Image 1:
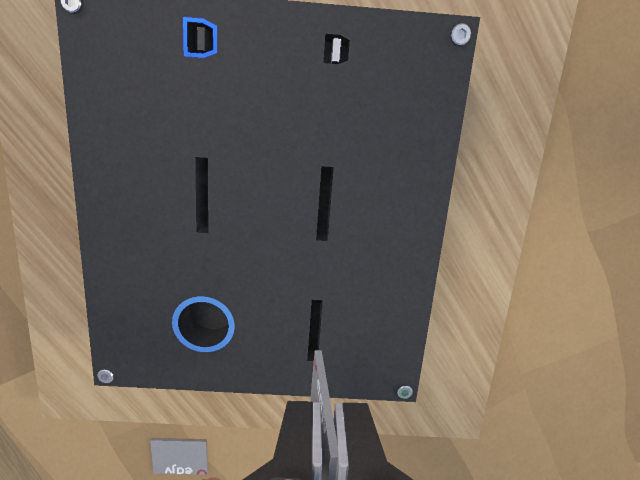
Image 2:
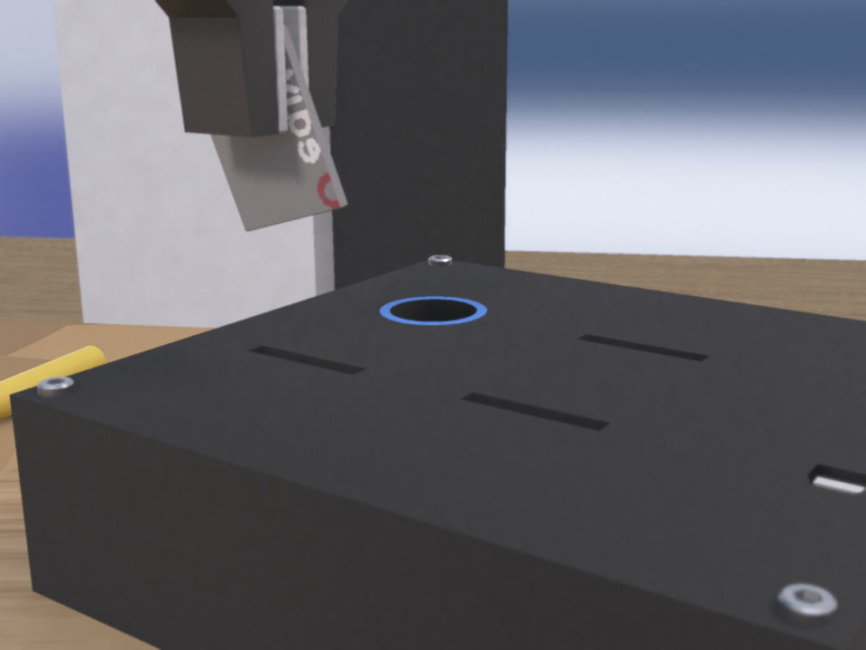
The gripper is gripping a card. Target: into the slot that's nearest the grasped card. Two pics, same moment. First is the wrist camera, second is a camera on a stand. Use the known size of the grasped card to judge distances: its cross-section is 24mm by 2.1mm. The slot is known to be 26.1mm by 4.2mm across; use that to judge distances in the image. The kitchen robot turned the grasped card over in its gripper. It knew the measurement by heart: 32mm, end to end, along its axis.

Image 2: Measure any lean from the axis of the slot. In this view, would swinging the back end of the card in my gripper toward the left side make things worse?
Yes
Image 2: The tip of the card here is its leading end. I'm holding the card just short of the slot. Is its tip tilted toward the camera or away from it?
Toward the camera.
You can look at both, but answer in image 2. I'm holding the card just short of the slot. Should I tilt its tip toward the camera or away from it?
Away from the camera.
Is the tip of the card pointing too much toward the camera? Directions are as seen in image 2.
Yes
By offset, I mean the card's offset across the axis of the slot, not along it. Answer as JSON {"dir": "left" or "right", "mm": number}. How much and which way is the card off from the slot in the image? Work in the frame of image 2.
{"dir": "left", "mm": 1}
